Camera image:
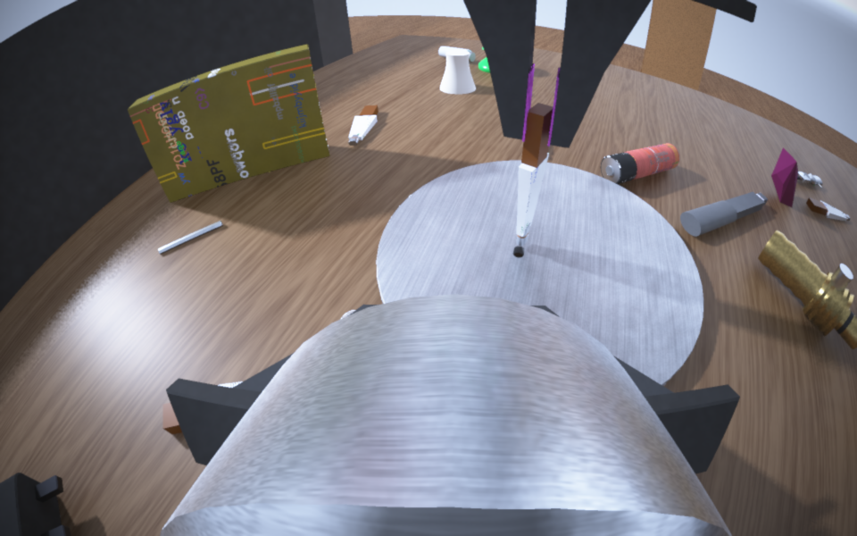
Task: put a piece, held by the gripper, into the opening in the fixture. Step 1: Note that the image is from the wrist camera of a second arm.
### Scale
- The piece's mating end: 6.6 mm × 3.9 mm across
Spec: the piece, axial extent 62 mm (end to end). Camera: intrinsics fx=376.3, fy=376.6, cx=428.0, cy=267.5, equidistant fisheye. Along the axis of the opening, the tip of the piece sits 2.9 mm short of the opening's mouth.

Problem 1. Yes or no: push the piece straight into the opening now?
No. Turn the piece 16° counterclockwise, as seen from its upper end. Move the piece 3.8 mm towards the camera. Then guide it straight in.

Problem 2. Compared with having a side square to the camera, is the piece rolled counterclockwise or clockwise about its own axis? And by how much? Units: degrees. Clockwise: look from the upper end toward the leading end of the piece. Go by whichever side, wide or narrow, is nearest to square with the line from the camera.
clockwise, 19°

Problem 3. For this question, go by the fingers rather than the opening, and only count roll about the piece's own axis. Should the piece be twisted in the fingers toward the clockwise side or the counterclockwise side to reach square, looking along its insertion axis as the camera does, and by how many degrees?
the counterclockwise side, 16 degrees

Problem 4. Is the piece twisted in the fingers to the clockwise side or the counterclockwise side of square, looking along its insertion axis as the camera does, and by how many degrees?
the clockwise side, 16 degrees
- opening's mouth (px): [518, 251]
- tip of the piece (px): [521, 241]
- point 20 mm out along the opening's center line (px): [524, 216]
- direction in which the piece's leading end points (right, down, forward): [0.04, 0.69, 0.73]
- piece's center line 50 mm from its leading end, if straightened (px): [537, 139]
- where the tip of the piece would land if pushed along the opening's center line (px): [520, 246]
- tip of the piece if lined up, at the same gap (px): [519, 246]
